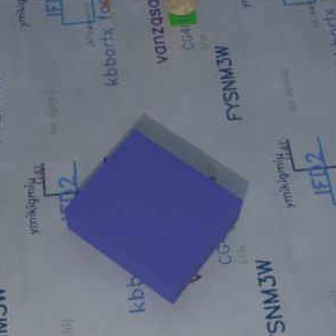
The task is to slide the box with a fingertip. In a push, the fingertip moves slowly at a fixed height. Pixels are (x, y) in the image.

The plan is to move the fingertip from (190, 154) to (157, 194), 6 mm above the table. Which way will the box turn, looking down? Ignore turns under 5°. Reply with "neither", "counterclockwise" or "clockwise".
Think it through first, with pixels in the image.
In the image, it goes mostly down.
The center of mass is at (153, 214). Projected to the push's height, it's at (153, 221).
The push's line passes left of the center of mass.
Pushing down, left of the center of mass, turns it counterclockwise.
Answer: counterclockwise
